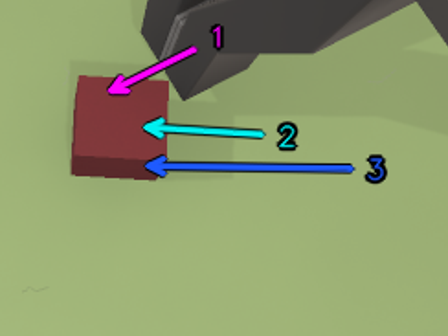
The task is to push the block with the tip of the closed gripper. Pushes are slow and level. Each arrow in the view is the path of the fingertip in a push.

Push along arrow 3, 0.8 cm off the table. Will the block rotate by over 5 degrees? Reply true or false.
true
